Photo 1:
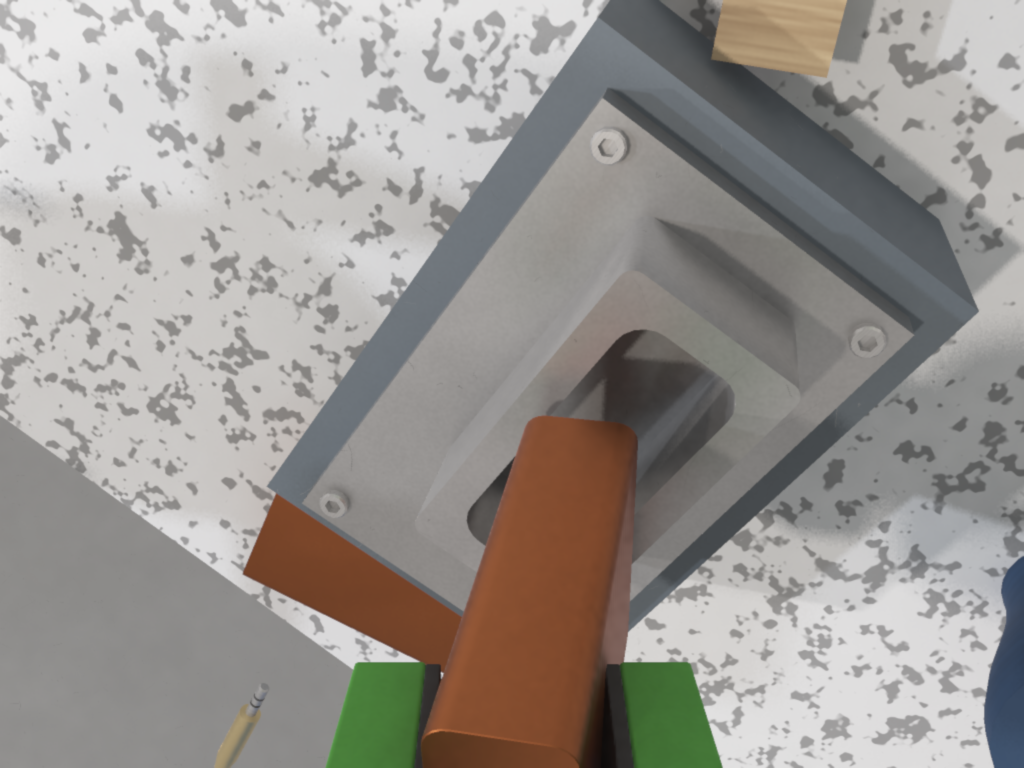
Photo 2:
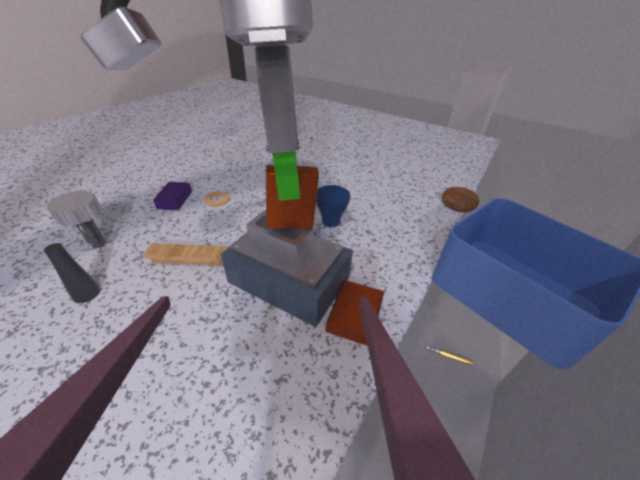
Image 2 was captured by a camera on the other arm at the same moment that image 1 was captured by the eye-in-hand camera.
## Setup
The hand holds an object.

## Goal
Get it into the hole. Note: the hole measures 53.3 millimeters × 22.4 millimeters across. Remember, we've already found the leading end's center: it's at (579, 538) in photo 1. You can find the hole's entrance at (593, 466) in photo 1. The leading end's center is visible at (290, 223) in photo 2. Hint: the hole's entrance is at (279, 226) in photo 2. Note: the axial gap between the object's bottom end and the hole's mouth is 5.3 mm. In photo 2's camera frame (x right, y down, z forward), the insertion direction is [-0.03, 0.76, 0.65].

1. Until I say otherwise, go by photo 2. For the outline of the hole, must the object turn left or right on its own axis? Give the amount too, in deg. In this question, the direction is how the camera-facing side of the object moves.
35° left

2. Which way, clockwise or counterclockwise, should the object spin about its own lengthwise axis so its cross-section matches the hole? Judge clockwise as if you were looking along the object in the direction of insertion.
clockwise

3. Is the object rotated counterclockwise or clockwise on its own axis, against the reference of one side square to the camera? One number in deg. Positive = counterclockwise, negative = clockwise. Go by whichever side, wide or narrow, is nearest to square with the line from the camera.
+3

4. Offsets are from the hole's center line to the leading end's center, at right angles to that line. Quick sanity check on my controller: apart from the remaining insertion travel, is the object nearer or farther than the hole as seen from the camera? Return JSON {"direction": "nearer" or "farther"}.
{"direction": "nearer"}

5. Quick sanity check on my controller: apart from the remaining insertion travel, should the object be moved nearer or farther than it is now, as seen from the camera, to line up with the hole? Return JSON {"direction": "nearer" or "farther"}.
{"direction": "farther"}

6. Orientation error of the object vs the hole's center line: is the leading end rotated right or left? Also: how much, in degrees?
4° left

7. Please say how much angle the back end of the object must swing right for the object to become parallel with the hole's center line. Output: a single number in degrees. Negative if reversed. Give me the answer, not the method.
-4

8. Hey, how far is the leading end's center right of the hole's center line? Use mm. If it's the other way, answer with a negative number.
+11.3

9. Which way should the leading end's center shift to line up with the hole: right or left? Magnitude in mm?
11.3 mm left

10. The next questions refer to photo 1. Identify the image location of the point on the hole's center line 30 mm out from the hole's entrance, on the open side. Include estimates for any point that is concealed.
(565, 578)

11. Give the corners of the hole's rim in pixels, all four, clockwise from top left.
(637, 315), (750, 398), (555, 593), (454, 525)

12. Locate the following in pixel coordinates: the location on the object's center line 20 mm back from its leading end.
(560, 623)

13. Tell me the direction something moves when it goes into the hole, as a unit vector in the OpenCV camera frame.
[0.20, -0.47, 0.86]

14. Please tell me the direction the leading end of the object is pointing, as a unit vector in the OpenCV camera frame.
[0.20, -0.53, 0.82]

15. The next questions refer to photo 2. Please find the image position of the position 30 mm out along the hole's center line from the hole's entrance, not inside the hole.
(277, 203)

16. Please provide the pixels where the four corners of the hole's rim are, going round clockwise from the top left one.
(253, 223), (265, 213), (306, 229), (294, 240)

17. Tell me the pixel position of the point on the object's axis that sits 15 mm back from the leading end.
(290, 211)

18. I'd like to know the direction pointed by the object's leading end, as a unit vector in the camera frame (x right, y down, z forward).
[-0.10, 0.76, 0.64]

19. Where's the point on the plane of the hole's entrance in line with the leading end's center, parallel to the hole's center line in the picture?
(290, 226)

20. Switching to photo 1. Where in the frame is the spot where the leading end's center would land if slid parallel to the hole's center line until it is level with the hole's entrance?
(583, 520)
